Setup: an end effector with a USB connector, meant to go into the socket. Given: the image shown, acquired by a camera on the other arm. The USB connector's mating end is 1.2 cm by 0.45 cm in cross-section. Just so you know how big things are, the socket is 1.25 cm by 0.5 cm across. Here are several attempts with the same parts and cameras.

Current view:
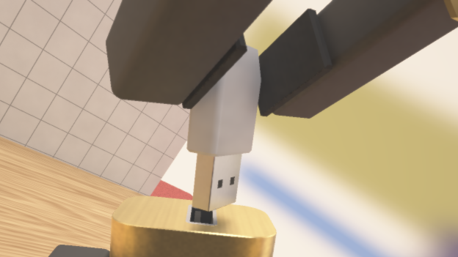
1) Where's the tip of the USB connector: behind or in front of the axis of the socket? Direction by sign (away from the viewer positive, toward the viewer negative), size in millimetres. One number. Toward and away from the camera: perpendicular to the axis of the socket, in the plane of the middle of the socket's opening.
0.3

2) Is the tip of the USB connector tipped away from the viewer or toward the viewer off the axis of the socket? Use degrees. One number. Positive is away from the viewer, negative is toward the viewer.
0.0

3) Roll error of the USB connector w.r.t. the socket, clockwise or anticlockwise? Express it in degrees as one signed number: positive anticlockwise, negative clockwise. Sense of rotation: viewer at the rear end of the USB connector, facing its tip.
-33.1

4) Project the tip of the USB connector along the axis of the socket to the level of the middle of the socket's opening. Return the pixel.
(213, 215)

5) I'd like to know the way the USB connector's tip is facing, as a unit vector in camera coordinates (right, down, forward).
[-0.10, 0.97, 0.22]

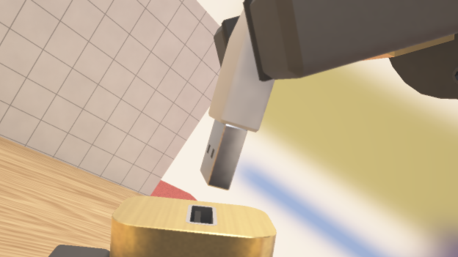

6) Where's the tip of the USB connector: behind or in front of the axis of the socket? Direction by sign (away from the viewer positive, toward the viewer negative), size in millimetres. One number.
-5.3

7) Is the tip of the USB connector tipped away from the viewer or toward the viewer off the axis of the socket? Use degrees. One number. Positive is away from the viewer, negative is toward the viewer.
0.3

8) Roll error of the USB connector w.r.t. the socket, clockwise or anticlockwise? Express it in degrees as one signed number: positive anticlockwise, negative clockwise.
8.3

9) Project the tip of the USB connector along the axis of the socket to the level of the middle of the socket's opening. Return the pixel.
(208, 222)

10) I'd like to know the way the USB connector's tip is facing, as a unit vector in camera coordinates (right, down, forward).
[-0.28, 0.93, 0.23]

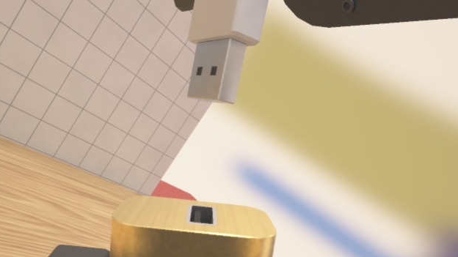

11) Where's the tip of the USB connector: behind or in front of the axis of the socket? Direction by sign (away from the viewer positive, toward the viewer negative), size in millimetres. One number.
1.7

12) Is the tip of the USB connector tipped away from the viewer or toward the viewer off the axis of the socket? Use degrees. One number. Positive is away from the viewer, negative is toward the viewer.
-3.5

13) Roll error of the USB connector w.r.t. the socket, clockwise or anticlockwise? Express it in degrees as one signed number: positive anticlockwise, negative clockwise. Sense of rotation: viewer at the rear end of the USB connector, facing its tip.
34.5

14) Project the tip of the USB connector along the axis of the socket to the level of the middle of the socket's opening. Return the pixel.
(198, 211)

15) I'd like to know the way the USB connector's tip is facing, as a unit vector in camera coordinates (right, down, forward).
[-0.20, 0.97, 0.16]

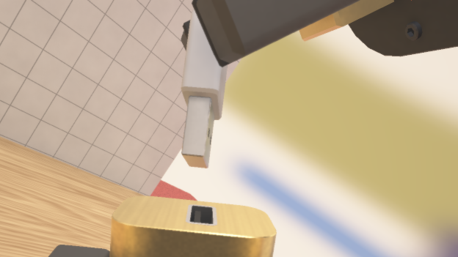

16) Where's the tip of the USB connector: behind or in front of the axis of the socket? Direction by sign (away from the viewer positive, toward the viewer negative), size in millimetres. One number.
-3.7

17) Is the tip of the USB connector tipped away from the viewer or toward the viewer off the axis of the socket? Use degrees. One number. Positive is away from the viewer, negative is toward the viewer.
-20.3

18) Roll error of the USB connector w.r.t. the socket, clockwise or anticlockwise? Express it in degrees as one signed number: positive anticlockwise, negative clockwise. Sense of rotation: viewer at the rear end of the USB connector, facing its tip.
-6.5

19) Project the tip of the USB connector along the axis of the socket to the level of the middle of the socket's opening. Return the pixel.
(190, 218)

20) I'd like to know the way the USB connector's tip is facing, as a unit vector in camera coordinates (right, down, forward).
[-0.12, 0.98, -0.13]

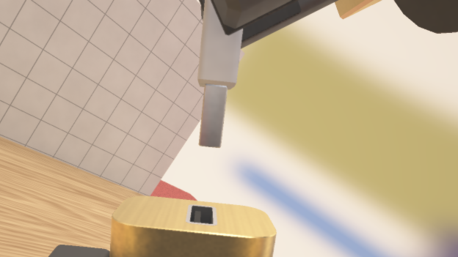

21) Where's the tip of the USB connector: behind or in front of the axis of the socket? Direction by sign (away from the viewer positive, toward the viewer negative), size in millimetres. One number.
0.0

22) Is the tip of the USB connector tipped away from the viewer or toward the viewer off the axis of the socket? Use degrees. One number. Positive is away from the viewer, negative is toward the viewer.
0.0

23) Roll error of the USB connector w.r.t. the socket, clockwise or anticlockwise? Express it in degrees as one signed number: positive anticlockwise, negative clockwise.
0.0

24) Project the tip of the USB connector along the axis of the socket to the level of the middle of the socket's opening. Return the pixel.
(201, 214)

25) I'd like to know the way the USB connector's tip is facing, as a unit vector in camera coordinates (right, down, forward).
[-0.10, 0.97, 0.22]

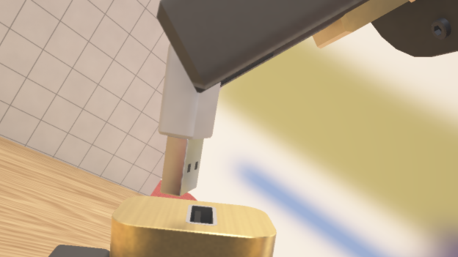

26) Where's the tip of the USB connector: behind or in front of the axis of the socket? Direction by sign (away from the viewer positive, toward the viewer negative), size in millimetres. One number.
-0.5

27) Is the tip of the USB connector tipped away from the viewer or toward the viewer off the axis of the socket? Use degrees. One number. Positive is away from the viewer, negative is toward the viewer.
-1.5

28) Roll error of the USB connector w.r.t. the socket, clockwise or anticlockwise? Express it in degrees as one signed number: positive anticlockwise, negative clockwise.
-15.3

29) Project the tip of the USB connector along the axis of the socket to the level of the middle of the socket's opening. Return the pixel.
(177, 212)

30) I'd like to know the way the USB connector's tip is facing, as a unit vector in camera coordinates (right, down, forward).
[-0.15, 0.97, 0.19]

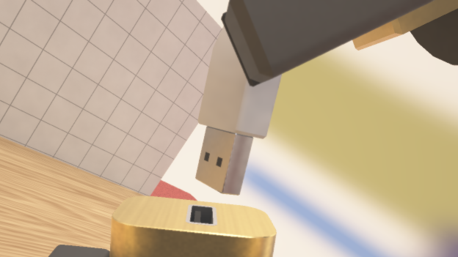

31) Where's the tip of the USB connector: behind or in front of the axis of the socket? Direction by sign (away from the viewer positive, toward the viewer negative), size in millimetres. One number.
-3.2

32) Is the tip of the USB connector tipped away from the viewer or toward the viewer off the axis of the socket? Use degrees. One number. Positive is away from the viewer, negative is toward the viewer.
-2.3

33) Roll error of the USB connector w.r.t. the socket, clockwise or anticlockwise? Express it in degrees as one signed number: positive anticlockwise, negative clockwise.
28.2

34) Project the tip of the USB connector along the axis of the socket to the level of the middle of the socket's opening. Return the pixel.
(212, 219)

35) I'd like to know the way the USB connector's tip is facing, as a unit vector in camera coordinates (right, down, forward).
[-0.21, 0.96, 0.18]

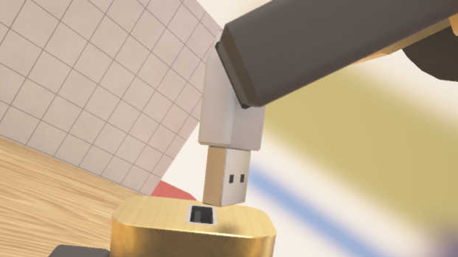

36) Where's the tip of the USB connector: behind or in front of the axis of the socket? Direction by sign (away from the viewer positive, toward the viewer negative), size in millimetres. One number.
-1.9

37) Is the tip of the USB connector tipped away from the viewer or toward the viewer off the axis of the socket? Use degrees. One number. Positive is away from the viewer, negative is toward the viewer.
-6.9

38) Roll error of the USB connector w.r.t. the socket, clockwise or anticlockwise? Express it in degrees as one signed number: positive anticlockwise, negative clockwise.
-31.4

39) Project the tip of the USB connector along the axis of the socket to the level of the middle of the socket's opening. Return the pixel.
(222, 219)

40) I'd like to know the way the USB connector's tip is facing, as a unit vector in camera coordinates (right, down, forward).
[-0.10, 0.99, 0.10]
